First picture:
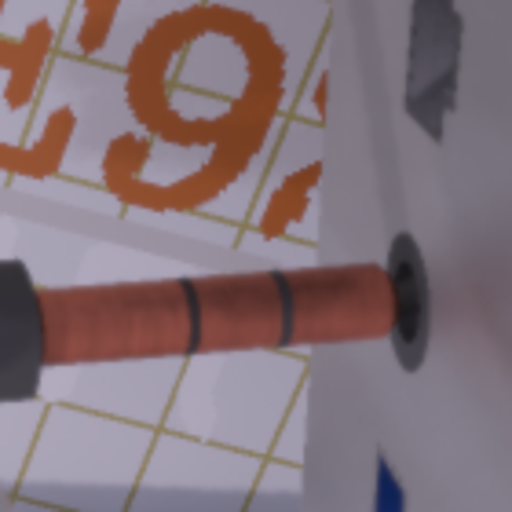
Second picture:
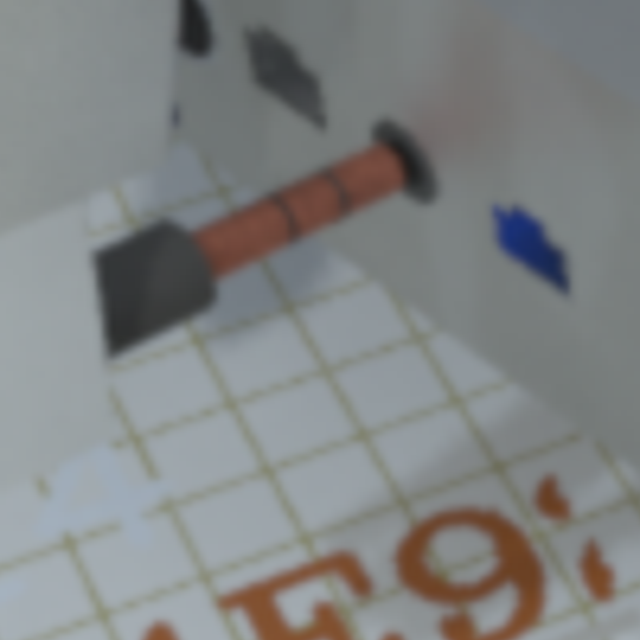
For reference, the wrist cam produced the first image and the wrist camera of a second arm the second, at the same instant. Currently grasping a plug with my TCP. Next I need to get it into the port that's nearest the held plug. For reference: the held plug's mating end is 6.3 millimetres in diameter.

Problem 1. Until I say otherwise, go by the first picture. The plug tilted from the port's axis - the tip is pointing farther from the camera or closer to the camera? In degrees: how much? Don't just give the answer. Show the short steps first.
If it were straight, the plug would be seen about 74° from end-on
It's seen about 66° from end-on
Its rear end leans 74 - 66 = 8° closer to the camera, so its tip points farther from the camera
Final answer: Farther, 8°
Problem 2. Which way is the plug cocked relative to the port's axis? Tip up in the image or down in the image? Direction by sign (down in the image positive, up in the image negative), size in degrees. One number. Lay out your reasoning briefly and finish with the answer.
Tip at [387, 299]
20 mm back along its center line: [146, 319]
If it were straight, that would be at [138, 310]
The difference has a component of 9.2 px down in the image
At about 12.29 px/mm, that's 9.2 / 12.29 = 0.7 mm
Its rear end leans asin(0.7 / 20) = 2° that way, so its tip points up in the image
Final answer: -2
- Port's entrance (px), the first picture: [406, 302]
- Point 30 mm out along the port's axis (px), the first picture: [35, 318]
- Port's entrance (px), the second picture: [405, 162]
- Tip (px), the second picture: [391, 165]
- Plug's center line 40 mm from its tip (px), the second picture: [110, 301]
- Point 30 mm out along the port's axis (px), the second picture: [207, 290]
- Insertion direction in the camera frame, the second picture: [0.67, -0.56, 0.48]
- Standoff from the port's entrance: 1.7 mm
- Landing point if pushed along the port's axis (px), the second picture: [402, 158]
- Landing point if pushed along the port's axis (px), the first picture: [408, 299]
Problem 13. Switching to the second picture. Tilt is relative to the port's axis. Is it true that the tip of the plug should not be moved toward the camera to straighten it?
No
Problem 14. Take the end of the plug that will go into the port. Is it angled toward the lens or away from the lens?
Away from the lens
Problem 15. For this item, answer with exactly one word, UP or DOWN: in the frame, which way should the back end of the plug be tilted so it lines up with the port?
DOWN
